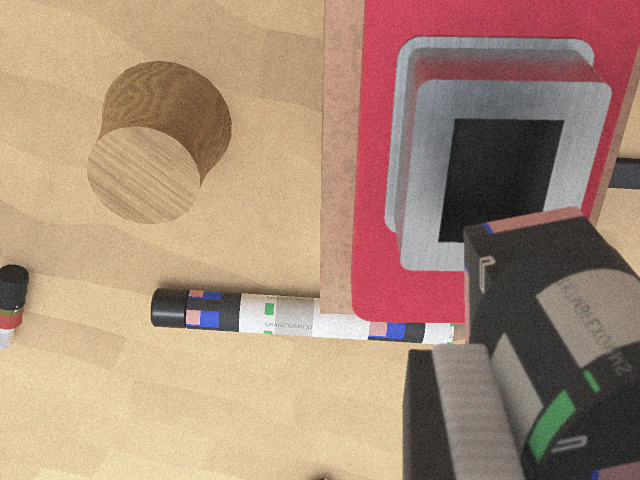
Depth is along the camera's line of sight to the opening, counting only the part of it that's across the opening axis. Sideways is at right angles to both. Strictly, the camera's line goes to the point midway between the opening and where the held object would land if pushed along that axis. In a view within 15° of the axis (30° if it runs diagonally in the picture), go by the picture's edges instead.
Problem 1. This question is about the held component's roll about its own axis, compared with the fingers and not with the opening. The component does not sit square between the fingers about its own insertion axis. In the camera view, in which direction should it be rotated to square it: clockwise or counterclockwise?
Clockwise

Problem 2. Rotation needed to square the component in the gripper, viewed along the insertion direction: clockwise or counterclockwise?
Clockwise

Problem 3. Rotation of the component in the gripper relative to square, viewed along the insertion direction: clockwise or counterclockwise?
Counterclockwise

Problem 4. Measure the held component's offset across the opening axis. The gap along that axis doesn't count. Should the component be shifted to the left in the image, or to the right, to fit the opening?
It should be shifted to the right.

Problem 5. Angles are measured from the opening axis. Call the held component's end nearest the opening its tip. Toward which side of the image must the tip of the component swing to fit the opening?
Right

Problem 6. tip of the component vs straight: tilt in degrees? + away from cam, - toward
-4°

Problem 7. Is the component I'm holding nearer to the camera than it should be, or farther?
It's farther than it should be.

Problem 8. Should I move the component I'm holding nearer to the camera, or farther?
I should move it nearer.

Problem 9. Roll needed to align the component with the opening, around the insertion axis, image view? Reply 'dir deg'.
cw 9

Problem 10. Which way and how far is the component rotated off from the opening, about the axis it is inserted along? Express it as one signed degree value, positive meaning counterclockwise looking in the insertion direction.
+9°

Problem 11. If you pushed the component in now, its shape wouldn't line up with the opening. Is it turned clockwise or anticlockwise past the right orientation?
It's turned anticlockwise past it.
